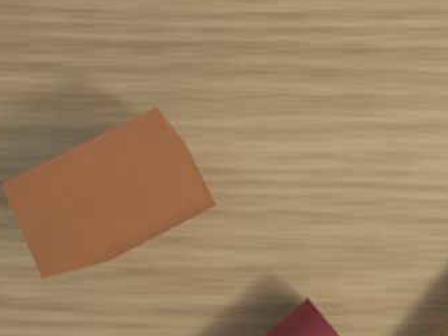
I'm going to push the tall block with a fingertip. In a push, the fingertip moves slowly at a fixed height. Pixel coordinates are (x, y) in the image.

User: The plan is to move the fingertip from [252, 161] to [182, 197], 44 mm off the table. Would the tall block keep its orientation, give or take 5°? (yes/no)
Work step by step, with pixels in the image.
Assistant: In the image, it goes mostly left.
The center of mass is at [128, 196]. Projected to the push's height, it's at [120, 194].
The push's line passes below the center of mass.
Pushing left, below the center of mass, turns it clockwise.
Answer: no
